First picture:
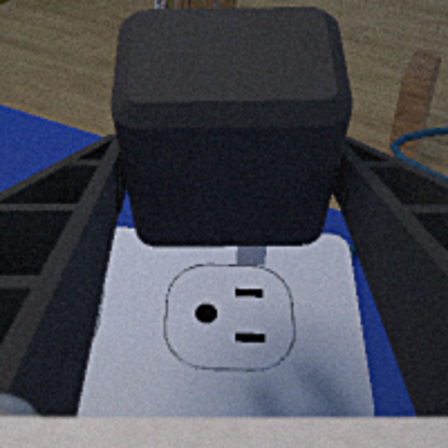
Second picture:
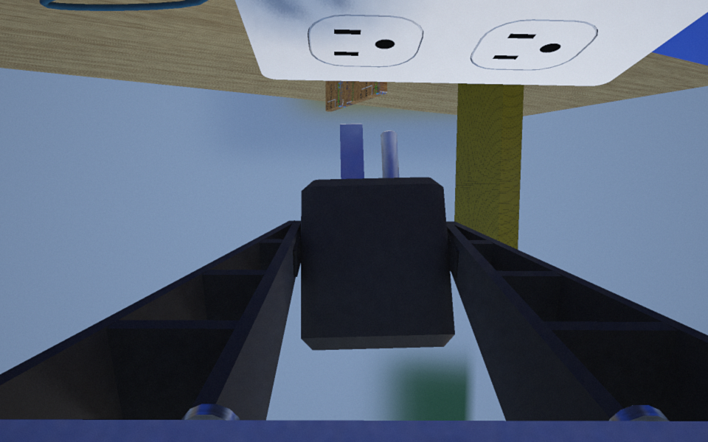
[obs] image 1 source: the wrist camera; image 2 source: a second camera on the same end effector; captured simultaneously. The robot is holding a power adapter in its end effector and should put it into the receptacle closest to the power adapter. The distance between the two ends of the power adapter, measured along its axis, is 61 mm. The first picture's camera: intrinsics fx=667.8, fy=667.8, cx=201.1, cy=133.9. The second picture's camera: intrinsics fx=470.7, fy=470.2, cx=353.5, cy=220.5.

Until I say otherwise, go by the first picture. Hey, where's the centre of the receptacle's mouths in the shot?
(229, 314)
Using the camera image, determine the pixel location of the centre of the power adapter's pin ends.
(227, 238)
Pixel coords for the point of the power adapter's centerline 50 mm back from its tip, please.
(229, 95)
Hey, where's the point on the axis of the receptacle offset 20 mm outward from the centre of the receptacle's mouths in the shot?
(232, 268)
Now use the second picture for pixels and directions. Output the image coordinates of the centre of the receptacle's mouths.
(364, 43)
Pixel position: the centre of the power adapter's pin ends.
(368, 133)
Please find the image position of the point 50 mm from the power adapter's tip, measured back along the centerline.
(375, 306)
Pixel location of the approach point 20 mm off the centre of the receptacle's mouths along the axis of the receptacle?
(364, 110)
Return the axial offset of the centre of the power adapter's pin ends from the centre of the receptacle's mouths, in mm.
25 mm
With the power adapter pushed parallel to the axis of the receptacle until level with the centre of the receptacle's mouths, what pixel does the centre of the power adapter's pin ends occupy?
(368, 51)
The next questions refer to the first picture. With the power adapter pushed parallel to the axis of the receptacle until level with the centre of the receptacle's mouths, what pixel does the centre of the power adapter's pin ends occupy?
(223, 298)
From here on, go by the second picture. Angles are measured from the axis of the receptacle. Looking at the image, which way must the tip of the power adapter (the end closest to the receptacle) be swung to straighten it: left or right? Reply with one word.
right
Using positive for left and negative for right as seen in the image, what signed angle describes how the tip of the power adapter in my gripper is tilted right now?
2°
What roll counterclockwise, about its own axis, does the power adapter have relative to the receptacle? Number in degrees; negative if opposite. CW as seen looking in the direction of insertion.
2
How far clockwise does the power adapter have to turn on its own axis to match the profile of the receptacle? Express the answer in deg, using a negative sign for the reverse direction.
2
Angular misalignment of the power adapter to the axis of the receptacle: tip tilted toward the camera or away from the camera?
away
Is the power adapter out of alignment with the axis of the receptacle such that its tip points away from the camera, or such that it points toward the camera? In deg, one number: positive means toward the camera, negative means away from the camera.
-8
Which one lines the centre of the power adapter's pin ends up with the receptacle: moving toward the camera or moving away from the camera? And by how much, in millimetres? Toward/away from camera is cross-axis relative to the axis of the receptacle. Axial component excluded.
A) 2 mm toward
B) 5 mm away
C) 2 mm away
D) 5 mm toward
D
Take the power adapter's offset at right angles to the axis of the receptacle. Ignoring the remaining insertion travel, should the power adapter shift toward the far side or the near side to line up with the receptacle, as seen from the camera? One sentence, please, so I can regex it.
It should shift toward the near side.
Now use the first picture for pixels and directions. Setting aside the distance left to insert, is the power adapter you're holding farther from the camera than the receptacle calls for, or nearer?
Farther
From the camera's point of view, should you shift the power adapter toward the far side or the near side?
The near side
